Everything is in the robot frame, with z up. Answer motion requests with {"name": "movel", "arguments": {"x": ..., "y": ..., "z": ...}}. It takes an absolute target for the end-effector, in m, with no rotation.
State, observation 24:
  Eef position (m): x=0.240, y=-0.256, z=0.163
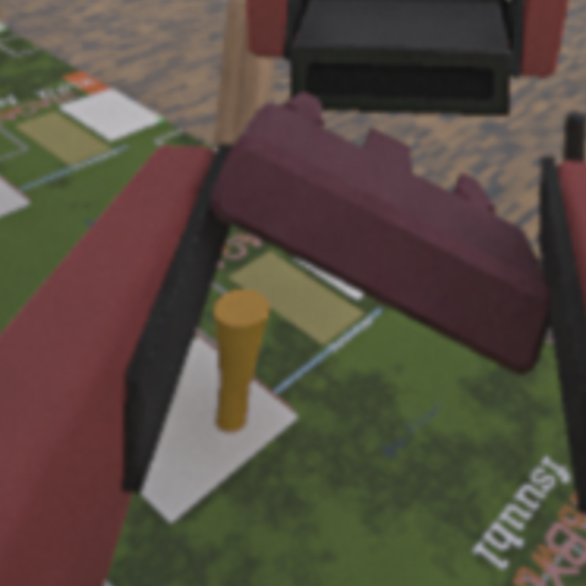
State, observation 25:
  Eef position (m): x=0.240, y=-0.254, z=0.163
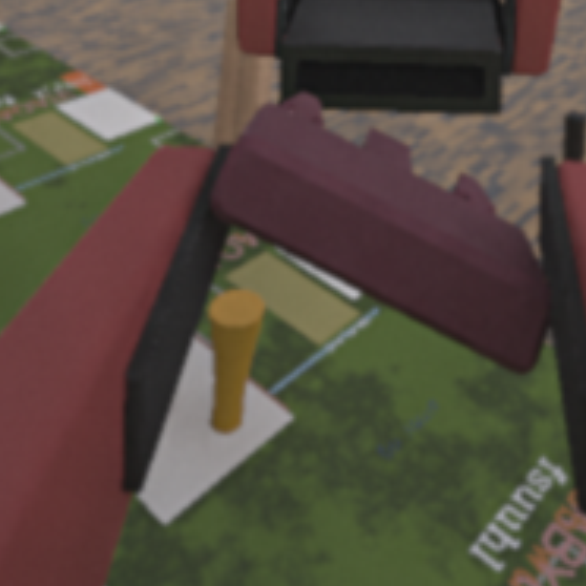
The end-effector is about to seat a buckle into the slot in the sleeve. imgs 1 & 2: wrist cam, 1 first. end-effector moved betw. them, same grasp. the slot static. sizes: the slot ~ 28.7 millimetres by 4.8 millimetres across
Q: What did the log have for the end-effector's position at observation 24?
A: x=0.240, y=-0.256, z=0.163
